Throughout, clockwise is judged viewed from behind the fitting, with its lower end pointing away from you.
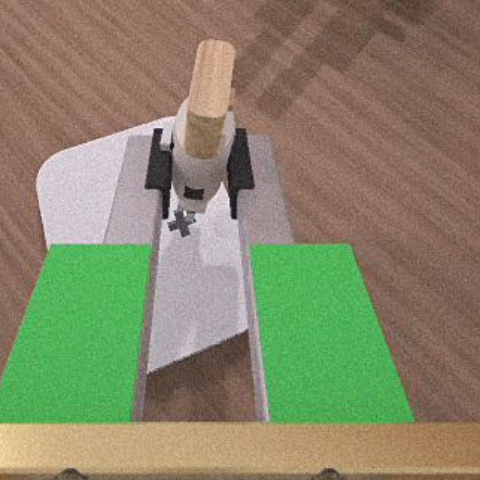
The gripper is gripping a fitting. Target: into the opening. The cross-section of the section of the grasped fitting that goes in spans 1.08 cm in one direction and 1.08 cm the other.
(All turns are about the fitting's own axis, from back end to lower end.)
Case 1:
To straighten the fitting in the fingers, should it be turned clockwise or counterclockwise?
Counterclockwise

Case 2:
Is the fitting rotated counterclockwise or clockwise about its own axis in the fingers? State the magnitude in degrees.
Clockwise, 8.4 degrees
